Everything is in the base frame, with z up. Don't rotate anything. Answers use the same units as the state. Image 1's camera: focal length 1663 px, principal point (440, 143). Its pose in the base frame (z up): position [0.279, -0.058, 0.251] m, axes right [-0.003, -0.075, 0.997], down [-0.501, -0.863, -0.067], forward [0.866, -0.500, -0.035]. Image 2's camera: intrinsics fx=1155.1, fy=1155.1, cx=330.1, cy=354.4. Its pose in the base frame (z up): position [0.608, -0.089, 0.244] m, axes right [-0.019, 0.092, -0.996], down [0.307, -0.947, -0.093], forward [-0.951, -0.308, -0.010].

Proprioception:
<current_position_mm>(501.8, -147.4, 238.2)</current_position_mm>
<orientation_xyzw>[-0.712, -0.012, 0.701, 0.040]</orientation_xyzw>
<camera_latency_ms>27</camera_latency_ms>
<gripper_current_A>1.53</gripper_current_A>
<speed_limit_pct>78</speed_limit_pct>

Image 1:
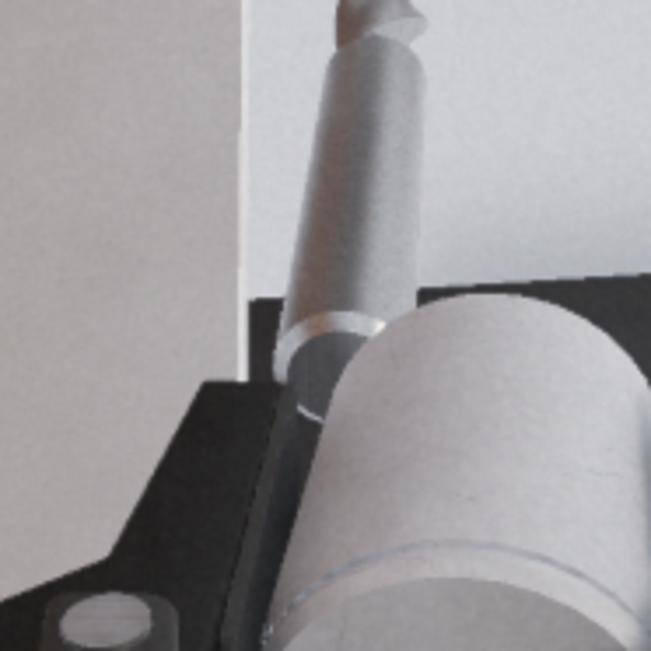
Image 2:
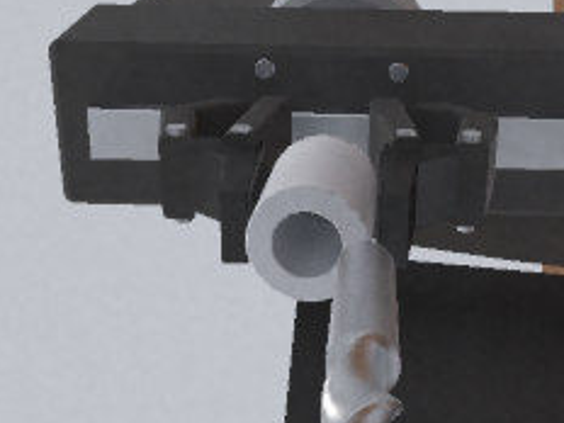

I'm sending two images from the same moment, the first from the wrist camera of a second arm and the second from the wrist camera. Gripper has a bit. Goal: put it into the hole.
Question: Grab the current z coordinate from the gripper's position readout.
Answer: 238.2 mm

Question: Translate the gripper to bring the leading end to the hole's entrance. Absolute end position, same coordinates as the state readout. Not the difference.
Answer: (491.4, -146.6, 250.3)
